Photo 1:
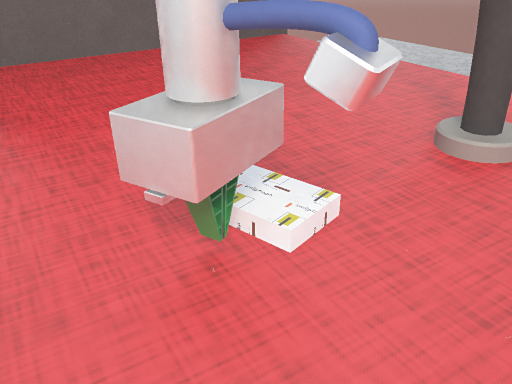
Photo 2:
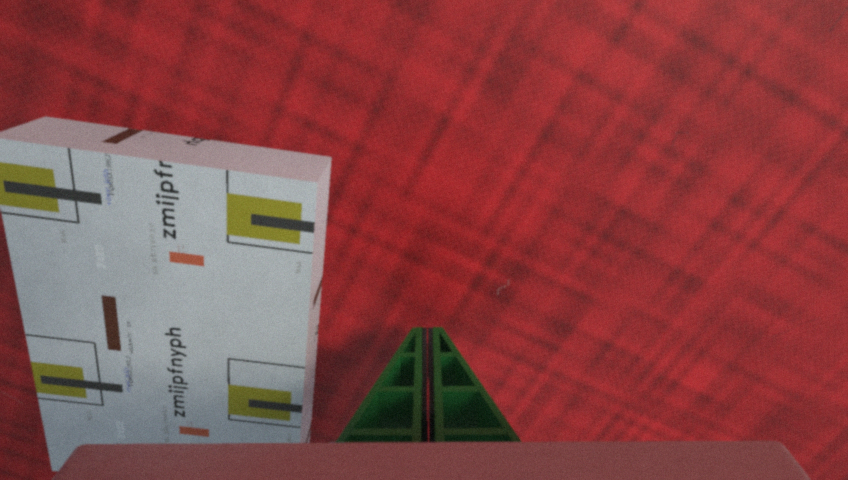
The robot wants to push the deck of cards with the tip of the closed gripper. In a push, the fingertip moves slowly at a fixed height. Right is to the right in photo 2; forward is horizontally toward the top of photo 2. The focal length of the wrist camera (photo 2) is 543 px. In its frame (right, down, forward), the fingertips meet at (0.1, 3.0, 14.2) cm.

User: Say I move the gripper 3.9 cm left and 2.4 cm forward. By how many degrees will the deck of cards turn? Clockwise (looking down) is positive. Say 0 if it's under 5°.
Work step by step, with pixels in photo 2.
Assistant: The push goes from (427, 354) to (266, 273).
In photo 2, it goes mostly left.
The center of mass is at (182, 324). Projected to the push's height, it's at (179, 328).
The push's line passes above the center of mass.
Pushing left, above the center of mass, turns it counterclockwise.
Answer: -17
